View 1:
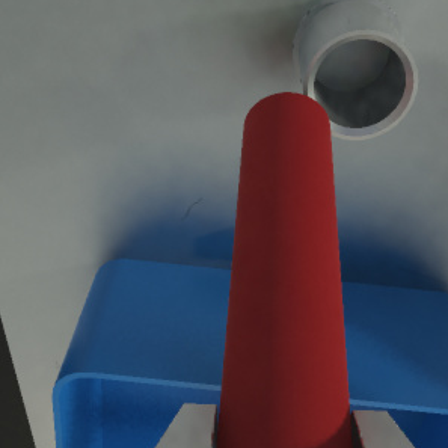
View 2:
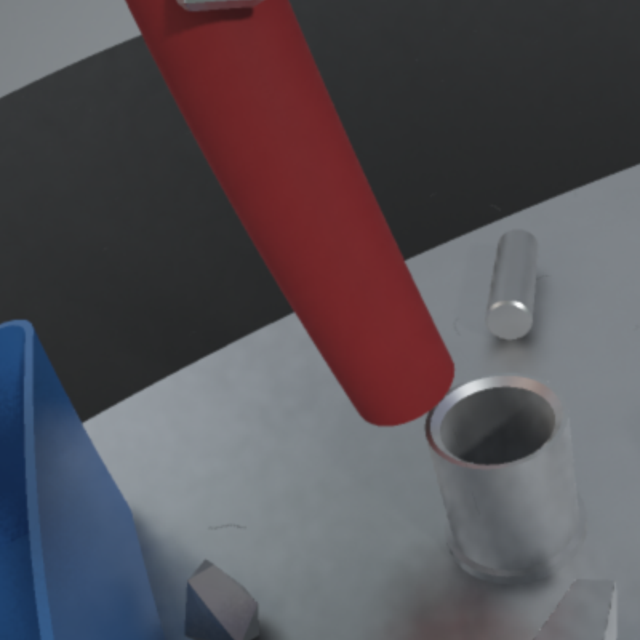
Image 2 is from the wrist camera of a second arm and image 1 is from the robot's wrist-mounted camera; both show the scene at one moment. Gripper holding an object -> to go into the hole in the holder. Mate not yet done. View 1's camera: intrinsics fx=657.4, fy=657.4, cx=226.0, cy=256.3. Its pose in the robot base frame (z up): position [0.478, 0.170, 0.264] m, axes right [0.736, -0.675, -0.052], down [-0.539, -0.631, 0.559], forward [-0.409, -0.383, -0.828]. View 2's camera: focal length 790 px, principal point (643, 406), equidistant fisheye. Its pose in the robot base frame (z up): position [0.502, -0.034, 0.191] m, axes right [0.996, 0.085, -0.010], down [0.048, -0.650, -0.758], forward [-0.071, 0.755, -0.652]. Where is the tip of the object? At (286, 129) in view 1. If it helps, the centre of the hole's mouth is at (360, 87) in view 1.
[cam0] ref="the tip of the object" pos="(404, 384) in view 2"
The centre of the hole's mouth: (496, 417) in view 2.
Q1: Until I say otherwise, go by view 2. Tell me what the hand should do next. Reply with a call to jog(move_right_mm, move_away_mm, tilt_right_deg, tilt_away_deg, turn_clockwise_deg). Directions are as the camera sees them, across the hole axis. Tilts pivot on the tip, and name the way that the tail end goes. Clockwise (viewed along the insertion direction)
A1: jog(19.8, -14.7, 12, 4, 0)
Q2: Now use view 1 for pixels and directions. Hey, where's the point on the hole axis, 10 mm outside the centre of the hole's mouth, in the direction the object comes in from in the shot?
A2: (364, 99)
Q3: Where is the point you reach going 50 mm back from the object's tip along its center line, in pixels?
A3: (285, 246)
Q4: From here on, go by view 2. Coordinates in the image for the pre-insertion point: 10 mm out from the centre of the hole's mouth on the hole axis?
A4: (490, 384)
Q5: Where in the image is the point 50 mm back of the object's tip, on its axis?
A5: (314, 220)
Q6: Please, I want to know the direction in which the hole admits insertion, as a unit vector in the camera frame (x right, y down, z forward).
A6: [0.01, 0.76, 0.65]
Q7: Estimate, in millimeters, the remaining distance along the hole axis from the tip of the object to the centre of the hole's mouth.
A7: 4.2 mm
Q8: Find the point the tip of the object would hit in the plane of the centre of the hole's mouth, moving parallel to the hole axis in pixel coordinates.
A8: (407, 397)
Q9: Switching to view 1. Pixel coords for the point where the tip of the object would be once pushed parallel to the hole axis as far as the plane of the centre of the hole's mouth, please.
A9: (286, 124)
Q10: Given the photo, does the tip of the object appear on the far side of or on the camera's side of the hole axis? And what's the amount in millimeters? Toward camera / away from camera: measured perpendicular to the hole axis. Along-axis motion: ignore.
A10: Far side, 6.3 mm
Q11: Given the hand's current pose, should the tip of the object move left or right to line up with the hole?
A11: Right
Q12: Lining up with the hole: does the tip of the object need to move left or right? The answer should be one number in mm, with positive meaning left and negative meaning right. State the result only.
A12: -23.8
